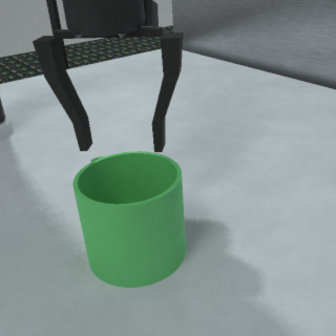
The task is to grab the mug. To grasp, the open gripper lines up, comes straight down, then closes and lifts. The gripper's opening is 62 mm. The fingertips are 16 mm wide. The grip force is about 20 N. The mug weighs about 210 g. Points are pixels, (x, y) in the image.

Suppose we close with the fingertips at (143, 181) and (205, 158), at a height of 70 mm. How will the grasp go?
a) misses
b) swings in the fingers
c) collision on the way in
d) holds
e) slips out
d
